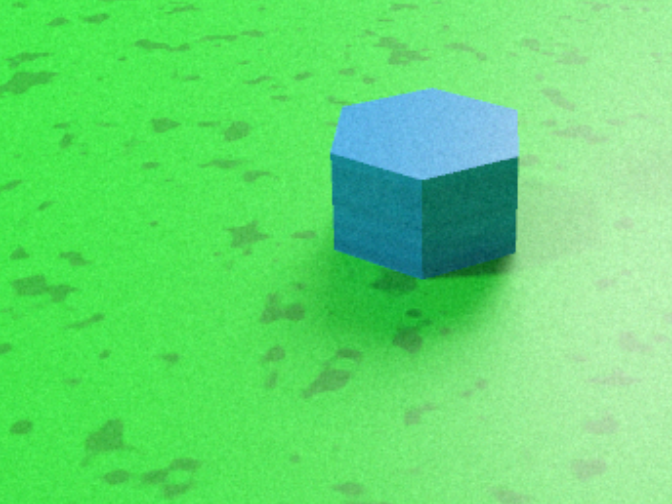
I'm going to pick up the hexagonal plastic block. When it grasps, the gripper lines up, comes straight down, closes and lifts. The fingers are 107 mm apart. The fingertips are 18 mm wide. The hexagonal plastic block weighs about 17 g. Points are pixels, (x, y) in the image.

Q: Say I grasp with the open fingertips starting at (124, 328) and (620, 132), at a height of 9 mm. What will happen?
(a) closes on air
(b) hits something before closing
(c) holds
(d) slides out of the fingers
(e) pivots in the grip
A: c
